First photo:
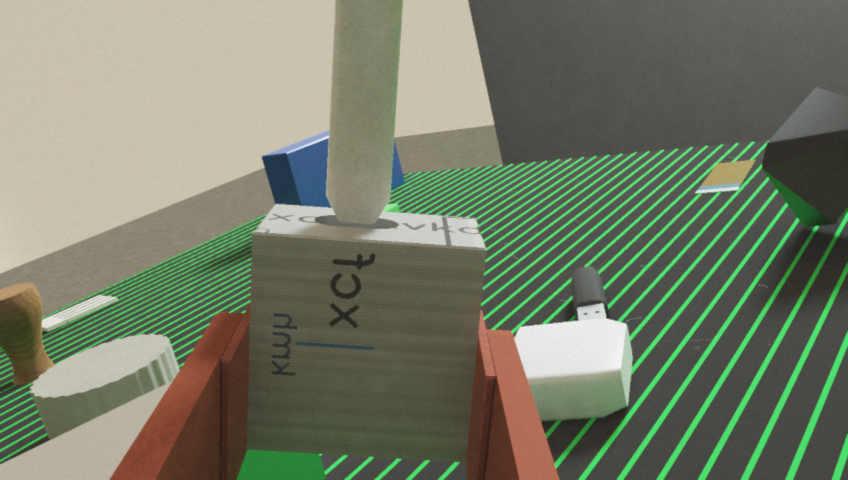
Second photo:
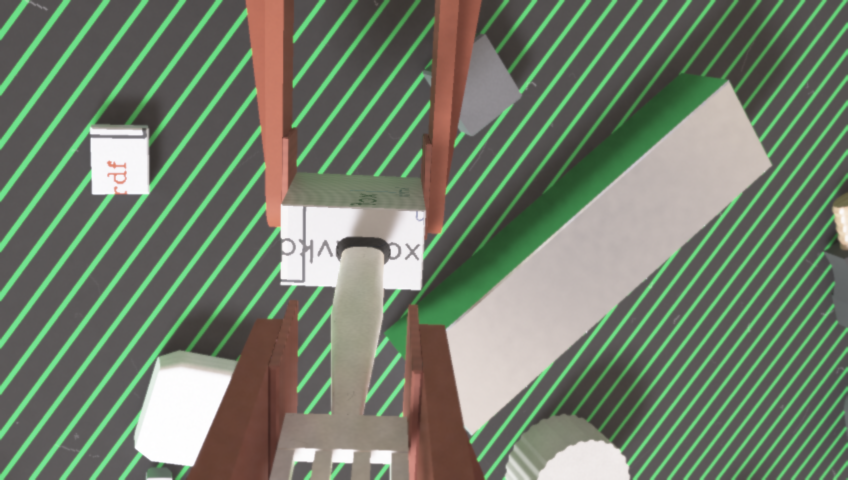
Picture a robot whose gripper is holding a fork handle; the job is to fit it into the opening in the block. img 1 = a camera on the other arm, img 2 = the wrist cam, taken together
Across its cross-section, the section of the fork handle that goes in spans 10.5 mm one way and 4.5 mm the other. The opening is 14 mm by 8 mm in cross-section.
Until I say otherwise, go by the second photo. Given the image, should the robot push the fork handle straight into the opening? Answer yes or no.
Yes. It's lined up and straight, so guide it straight in.
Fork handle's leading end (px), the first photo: (356, 221)
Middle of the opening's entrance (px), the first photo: (356, 221)
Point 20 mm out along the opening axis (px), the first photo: (363, 99)
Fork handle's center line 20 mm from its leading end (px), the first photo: (363, 98)
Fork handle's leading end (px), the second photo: (363, 252)
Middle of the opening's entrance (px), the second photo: (363, 252)
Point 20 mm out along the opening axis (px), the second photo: (360, 279)
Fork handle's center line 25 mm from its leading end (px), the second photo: (359, 287)
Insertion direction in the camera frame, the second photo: [-0.04, -0.29, 0.95]
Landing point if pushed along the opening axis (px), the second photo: (363, 252)
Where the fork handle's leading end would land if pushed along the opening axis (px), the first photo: (356, 221)
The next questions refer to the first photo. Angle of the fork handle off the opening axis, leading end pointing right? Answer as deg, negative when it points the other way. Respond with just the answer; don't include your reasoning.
0
